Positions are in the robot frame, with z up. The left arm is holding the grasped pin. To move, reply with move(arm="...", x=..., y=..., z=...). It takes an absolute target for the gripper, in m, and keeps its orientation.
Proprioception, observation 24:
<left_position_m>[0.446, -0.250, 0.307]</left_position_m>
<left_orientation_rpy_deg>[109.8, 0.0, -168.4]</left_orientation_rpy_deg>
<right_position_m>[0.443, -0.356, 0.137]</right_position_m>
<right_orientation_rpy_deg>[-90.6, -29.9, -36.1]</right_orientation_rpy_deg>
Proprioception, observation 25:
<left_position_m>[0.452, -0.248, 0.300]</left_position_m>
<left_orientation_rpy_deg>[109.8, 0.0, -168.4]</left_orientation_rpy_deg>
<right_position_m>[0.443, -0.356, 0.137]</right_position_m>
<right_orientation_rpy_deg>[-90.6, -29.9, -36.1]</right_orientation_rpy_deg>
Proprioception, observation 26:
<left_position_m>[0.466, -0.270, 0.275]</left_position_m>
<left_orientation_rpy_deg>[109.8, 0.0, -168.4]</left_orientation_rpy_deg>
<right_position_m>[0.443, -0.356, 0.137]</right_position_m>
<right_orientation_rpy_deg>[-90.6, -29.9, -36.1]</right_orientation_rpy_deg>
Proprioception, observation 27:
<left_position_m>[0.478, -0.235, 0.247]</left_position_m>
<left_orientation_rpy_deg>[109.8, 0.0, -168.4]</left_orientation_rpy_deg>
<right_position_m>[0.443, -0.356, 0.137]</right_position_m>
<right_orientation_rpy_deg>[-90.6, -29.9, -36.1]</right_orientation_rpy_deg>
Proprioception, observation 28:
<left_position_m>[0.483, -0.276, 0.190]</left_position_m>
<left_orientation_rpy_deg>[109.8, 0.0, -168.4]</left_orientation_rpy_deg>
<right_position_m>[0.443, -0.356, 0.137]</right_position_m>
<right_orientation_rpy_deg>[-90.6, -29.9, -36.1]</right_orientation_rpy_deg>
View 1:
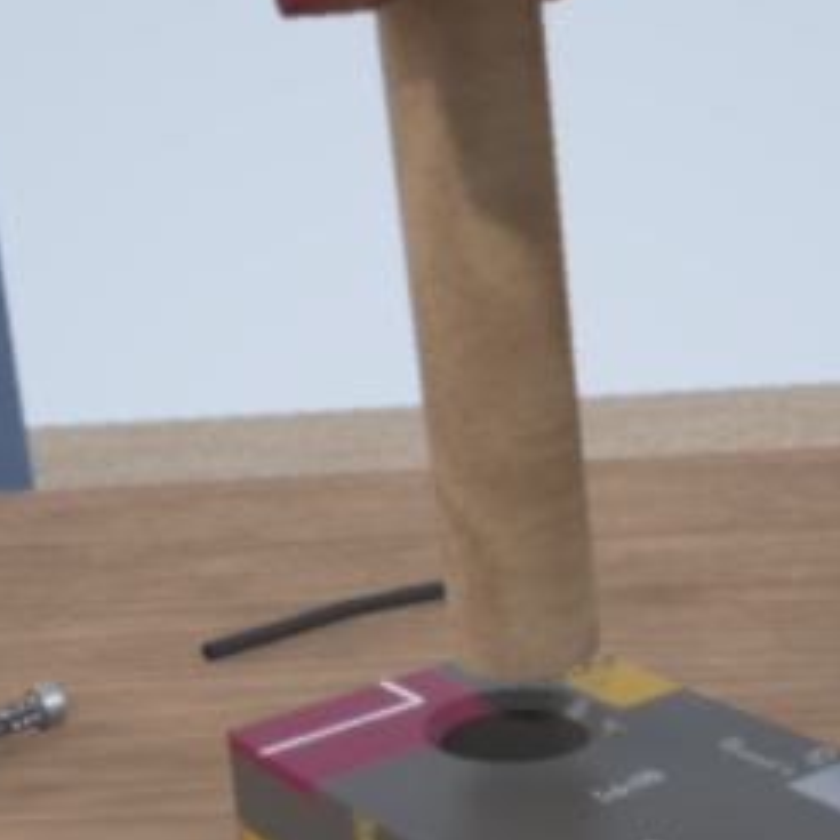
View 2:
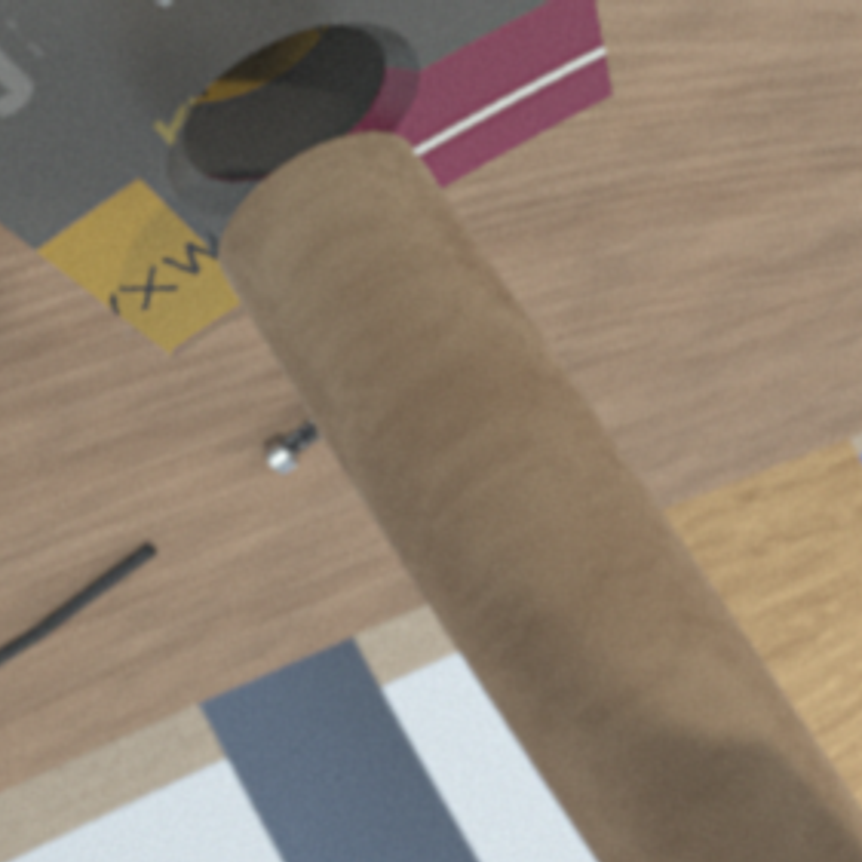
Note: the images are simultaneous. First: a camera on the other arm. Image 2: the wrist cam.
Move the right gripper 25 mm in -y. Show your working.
Now at [0.443, -0.356, 0.137]
Move by [0.000, -0.025, 0.000]
x: 0.443 + 0.000 = 0.443
y: -0.356 - 0.025 = -0.381
z: 0.137 + 0.000 = 0.137
=> move(arm="right", x=0.443, y=-0.381, z=0.137)

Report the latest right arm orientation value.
[-90.6, -29.9, -36.1]

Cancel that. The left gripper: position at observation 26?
[0.466, -0.270, 0.275]
